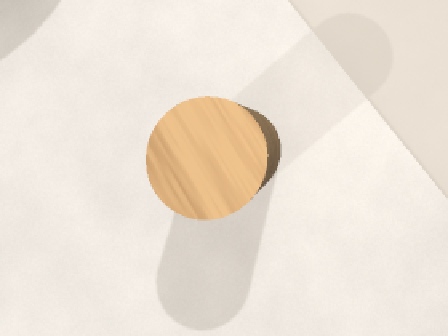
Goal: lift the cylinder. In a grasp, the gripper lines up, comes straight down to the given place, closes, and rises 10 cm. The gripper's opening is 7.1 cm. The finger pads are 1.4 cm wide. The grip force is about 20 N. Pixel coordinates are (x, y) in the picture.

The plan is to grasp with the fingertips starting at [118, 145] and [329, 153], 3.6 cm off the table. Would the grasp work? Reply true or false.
true
